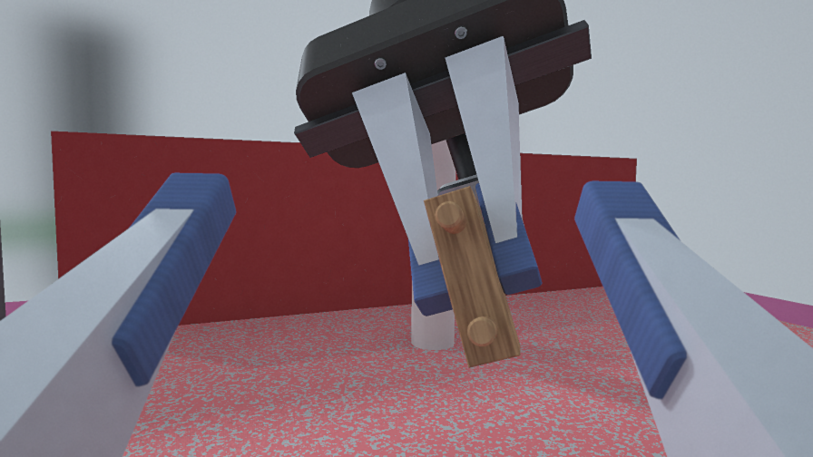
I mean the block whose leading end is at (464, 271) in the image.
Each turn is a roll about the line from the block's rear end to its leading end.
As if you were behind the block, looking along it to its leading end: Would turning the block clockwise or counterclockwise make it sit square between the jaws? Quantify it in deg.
0 deg
